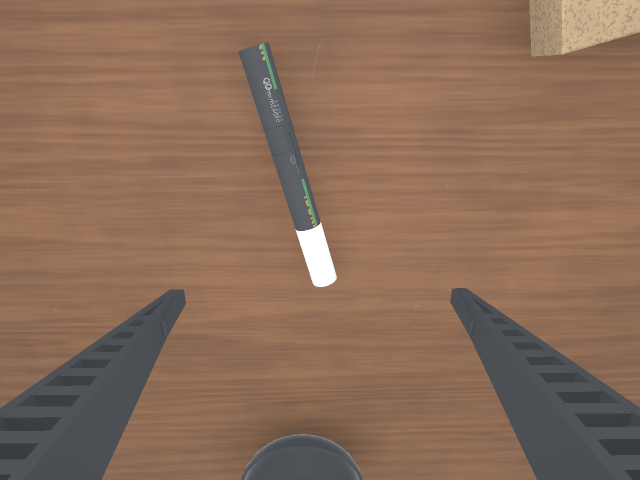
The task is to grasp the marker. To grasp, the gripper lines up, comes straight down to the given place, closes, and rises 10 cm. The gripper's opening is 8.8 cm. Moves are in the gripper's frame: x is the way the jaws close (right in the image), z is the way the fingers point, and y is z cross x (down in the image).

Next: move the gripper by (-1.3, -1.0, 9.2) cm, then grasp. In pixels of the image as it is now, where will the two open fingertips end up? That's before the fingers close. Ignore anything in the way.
(213, 186) and (375, 186)

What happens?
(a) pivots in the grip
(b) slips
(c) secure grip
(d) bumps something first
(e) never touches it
e

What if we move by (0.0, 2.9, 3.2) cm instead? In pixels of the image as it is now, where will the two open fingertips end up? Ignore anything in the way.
(218, 311) and (417, 310)

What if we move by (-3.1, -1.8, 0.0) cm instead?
(77, 246) and (360, 245)

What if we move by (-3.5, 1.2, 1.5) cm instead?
(111, 301) and (342, 299)

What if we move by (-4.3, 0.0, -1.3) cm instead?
(27, 320) and (320, 319)
